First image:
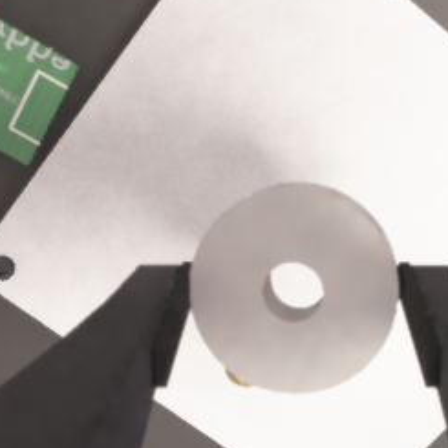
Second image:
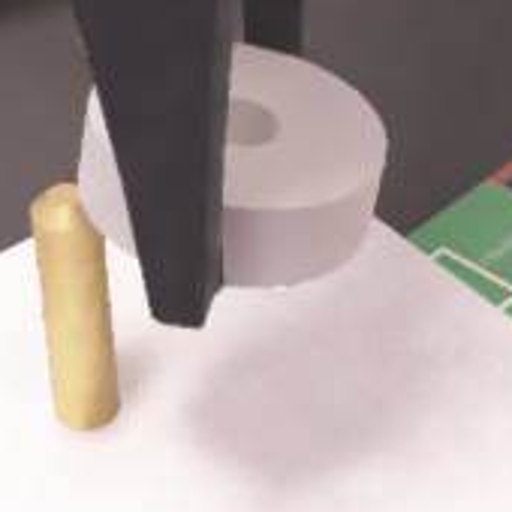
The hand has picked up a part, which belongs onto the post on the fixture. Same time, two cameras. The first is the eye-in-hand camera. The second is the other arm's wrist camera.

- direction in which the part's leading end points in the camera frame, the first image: [0.11, -0.16, 0.98]
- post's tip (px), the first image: (246, 372)
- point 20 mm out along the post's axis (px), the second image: (49, 45)
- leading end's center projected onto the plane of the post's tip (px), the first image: (299, 259)
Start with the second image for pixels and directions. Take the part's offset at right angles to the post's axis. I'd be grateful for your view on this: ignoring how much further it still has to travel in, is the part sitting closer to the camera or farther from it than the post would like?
closer
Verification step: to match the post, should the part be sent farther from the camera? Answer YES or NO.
YES
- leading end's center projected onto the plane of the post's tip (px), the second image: (228, 271)
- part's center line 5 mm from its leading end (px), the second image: (231, 160)
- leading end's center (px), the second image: (224, 200)
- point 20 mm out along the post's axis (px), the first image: (239, 432)
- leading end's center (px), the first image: (299, 279)
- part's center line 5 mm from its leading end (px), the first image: (296, 286)
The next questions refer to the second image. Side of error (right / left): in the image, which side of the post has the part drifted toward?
Right
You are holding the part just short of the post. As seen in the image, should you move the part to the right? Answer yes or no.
No
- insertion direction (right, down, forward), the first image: [0.00, -0.33, 0.95]
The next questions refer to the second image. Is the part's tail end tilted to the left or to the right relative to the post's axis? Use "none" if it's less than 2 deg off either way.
right
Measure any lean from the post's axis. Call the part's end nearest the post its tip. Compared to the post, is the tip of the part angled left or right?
Left.
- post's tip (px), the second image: (64, 195)
